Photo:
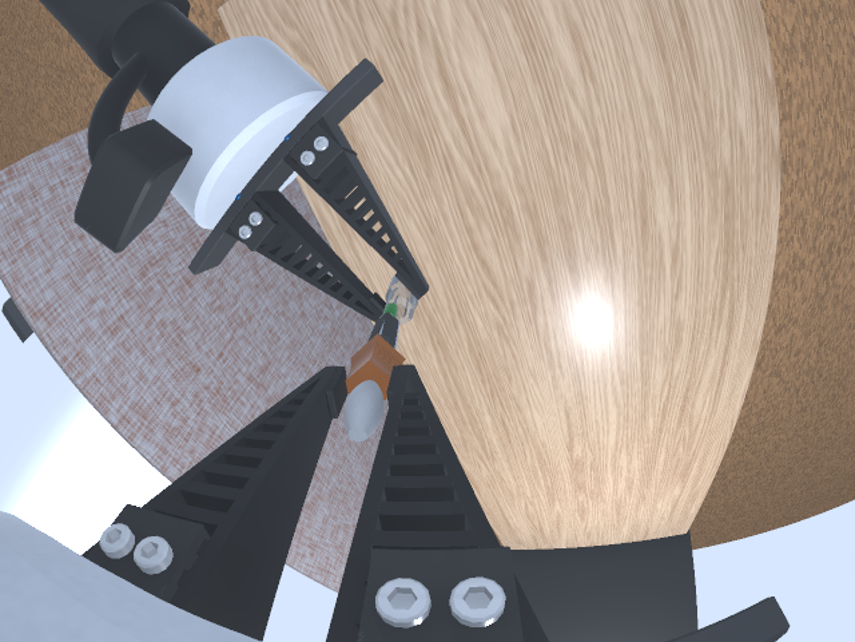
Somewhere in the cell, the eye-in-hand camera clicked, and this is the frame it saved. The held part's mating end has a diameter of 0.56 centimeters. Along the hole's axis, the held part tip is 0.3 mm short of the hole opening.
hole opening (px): [399, 311]
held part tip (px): [391, 308]
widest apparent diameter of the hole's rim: 15 px
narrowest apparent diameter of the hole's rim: 14 px
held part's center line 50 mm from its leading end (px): [372, 377]
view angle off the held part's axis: 25°
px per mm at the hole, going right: 2.4
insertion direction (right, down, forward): [0.01, -0.37, 0.93]
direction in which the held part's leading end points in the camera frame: [0.03, -0.44, 0.90]
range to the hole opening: 15.7 cm
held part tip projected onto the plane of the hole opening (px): [391, 308]
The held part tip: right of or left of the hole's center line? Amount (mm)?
left, 3 mm
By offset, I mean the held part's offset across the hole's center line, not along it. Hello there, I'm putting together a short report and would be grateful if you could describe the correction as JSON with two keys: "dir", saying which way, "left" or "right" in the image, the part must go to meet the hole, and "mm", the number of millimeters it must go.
{"dir": "right", "mm": 3}
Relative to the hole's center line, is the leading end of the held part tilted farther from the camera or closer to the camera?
closer
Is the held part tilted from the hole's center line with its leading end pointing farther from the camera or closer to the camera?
closer
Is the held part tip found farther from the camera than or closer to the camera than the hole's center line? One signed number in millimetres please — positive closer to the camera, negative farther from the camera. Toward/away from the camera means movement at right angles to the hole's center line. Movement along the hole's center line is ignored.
0
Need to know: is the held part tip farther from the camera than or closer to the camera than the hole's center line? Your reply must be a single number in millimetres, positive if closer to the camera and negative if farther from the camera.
0
